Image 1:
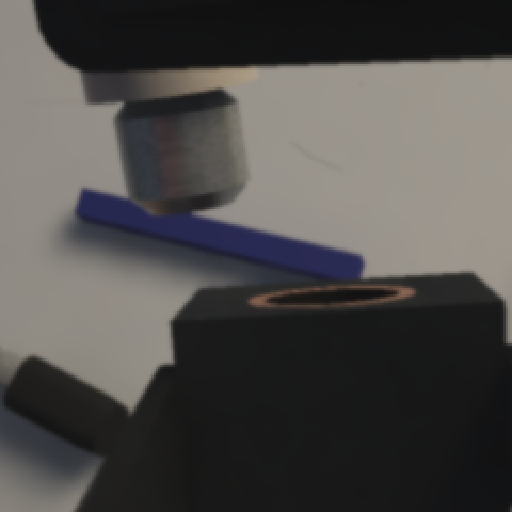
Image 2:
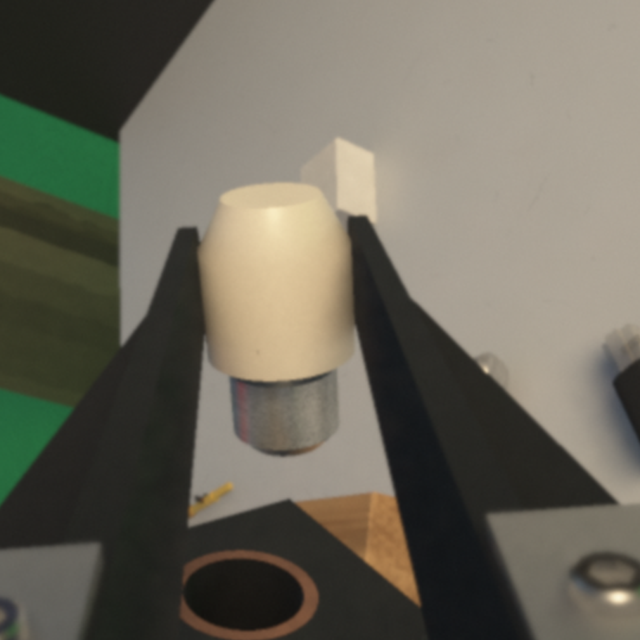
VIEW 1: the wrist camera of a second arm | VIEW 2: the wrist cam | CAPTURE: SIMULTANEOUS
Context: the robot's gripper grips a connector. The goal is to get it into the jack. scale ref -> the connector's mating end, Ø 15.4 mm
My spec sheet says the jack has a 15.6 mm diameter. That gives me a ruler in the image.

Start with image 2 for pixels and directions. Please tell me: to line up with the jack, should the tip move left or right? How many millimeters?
left, 4.3 mm
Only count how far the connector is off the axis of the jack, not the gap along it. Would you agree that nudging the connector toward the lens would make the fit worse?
No
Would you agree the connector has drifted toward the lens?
No
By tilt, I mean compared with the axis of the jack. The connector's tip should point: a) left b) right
a
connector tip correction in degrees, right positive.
-8
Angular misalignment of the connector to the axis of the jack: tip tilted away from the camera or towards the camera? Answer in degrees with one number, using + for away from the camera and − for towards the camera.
0
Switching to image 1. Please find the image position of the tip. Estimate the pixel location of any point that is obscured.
[192, 206]
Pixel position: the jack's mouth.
[331, 296]
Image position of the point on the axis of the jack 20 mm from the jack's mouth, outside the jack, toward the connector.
[320, 114]
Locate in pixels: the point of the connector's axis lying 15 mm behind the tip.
[170, 81]
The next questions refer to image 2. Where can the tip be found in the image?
[287, 439]
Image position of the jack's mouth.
[243, 592]
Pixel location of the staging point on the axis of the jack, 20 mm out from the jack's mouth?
[253, 454]
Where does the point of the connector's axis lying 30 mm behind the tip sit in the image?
[273, 241]
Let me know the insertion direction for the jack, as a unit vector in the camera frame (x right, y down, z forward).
[-0.08, 0.94, 0.34]
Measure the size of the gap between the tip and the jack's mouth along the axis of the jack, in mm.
10.3 mm
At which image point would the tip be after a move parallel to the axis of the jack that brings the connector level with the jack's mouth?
[282, 500]
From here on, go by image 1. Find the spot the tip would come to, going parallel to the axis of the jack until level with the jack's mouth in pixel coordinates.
[199, 289]
